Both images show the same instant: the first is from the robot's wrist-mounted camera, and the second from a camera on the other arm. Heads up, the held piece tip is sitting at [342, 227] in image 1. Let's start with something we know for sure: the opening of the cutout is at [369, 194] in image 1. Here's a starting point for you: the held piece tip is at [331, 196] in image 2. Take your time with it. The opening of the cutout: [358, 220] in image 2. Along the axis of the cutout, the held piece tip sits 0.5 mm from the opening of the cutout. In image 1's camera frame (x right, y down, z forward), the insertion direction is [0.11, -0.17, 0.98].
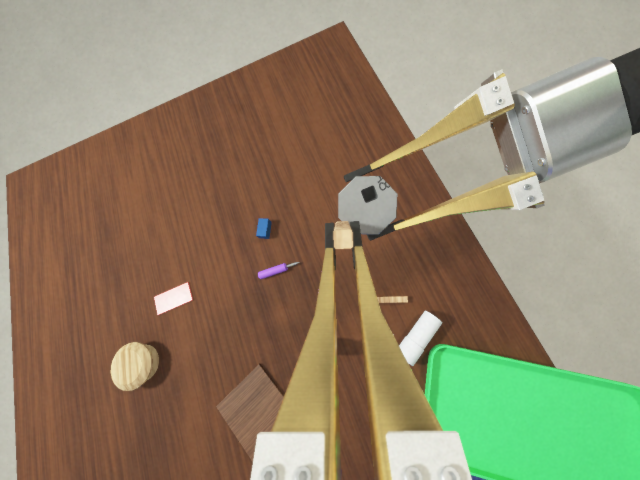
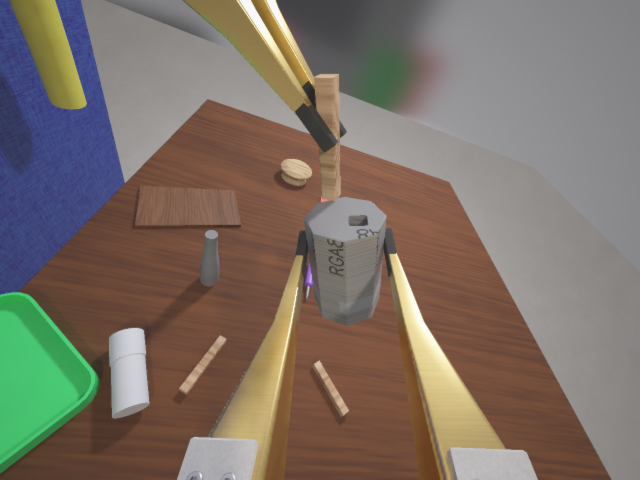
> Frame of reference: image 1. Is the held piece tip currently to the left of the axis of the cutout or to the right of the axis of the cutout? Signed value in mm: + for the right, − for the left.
-17.3
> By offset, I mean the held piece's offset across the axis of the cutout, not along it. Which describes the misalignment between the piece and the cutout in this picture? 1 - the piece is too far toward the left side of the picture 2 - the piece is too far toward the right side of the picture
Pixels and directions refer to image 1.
1
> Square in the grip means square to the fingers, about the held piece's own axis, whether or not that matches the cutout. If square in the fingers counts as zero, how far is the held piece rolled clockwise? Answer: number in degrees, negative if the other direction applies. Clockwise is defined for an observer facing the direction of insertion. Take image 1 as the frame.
0
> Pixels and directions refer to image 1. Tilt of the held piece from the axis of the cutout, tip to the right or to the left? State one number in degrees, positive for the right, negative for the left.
-3
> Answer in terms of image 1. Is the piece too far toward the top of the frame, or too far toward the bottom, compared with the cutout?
Too far toward the bottom
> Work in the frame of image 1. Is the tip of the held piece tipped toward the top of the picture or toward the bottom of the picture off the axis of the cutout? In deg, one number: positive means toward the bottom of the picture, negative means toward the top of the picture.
2
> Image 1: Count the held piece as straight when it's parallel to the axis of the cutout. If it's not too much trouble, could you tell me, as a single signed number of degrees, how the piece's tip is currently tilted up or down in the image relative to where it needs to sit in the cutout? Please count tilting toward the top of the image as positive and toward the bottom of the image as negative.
-2°
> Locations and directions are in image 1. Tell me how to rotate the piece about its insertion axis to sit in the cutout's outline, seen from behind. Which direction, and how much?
Counterclockwise, 19 degrees
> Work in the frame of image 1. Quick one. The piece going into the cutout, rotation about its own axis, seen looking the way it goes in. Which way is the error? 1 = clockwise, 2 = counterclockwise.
1
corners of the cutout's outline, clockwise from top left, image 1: [360, 190], [373, 184], [378, 198], [365, 203]
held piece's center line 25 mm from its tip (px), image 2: [329, 152]
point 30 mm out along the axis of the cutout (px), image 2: [358, 159]
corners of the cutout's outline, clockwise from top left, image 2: [348, 215], [367, 215], [368, 225], [348, 226]
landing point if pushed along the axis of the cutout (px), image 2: [331, 196]
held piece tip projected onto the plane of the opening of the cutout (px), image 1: [342, 227]
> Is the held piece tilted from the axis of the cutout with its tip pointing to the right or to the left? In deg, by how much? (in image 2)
1 degree left
